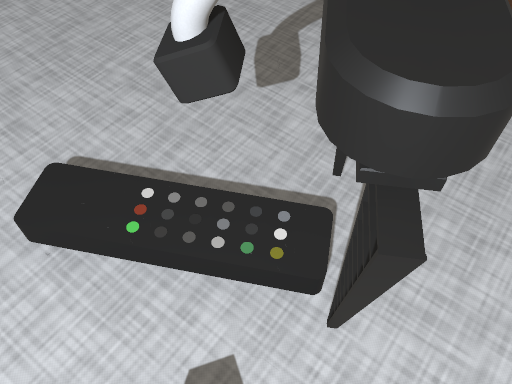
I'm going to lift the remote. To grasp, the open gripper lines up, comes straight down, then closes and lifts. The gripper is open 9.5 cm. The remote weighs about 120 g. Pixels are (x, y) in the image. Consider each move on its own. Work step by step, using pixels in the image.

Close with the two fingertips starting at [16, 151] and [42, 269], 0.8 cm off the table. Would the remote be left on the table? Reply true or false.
Way in: clear.
The fingers overlap it by 1.1 cm from their tips.
They only catch its edge, so the first finger pushes it aside.
Answer: true

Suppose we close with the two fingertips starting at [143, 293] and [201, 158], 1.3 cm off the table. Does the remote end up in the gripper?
Way in: clear.
The fingers overlap it by 0.6 cm from their tips.
Width at the pads: 4.5 cm
Once gripped, the pads press on it head-on.
Weight: about 120 g
Center of mass: [176, 224], 0.1 cm horizontally from the middle of where it's gripped
The pads can hold that.
Answer: Yes

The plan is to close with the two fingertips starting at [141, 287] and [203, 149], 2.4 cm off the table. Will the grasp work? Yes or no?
Way in: clear.
Between the pads: nothing. They close 0.5 cm short of it.
Answer: No
